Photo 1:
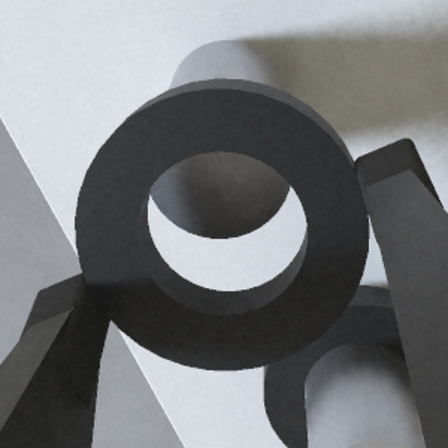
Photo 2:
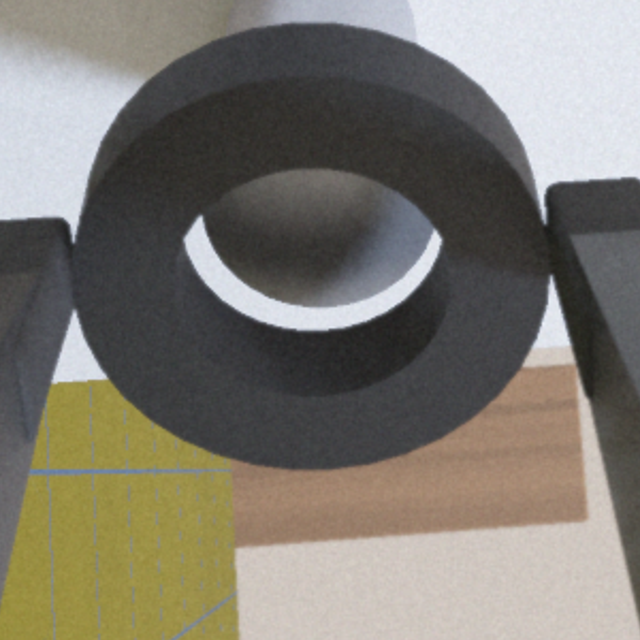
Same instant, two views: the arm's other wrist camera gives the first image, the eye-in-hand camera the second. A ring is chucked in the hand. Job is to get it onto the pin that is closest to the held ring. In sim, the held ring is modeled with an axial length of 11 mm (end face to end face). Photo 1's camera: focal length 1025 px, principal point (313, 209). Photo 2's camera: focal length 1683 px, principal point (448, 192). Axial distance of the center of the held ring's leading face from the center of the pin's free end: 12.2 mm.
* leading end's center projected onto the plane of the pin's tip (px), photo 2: (314, 171)
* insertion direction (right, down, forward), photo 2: [-0.06, -0.43, 0.90]
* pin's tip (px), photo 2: (320, 204)
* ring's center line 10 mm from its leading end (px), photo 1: (222, 233)
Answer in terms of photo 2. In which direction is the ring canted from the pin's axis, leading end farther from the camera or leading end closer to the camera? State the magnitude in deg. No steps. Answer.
5.8 degrees closer
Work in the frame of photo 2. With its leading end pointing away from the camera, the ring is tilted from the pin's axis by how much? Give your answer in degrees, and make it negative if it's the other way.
-5.8
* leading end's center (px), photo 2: (313, 224)
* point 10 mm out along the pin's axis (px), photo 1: (216, 190)
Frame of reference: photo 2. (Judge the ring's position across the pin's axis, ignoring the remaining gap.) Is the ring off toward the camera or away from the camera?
toward the camera
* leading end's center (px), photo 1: (227, 215)
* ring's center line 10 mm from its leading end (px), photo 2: (313, 283)
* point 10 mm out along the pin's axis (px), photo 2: (319, 249)
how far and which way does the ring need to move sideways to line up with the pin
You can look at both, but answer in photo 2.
1 mm right
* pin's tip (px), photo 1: (218, 170)
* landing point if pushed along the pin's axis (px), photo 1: (230, 190)
